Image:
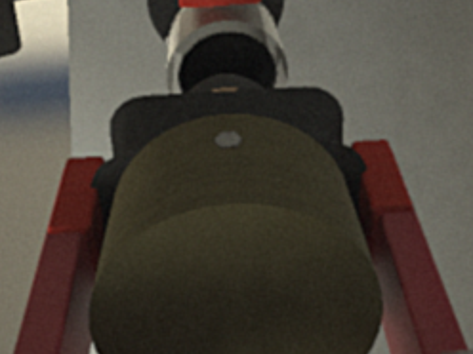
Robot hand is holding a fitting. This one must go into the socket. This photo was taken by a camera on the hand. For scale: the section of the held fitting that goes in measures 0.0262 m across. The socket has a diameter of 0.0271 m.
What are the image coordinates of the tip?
(226, 106)

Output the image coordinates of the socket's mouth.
(227, 76)

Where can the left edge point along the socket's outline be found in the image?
(181, 81)

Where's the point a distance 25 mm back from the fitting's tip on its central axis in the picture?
(229, 168)

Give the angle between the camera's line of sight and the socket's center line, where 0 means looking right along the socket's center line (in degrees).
31

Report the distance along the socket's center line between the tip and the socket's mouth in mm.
10.1 mm

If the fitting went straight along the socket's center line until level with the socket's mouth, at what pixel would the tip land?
(224, 86)

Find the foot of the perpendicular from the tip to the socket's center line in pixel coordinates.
(229, 95)

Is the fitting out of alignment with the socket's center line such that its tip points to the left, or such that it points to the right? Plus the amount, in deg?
1° right

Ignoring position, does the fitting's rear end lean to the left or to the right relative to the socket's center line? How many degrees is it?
1° left

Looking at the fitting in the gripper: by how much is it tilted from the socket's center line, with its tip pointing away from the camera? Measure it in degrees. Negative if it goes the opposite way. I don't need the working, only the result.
+1

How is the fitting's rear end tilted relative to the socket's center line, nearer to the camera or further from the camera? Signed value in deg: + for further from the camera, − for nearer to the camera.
-1

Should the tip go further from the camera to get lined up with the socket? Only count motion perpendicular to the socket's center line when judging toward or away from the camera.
no

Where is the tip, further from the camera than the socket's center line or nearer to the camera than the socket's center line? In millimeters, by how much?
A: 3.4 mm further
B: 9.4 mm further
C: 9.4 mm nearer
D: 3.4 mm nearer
A
